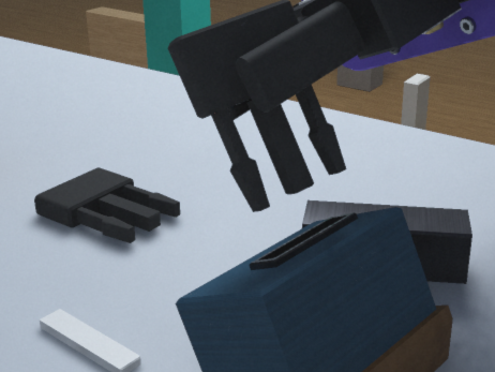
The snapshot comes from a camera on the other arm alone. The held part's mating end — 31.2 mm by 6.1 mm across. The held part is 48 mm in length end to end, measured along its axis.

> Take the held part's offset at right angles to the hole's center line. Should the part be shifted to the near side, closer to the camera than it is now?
No

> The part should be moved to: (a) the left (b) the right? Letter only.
a

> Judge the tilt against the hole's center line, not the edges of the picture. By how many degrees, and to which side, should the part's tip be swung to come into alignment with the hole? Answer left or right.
3 degrees, left

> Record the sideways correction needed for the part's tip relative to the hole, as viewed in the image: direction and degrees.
Left, 3°

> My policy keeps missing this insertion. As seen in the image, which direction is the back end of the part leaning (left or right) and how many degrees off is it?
Left, 3 degrees
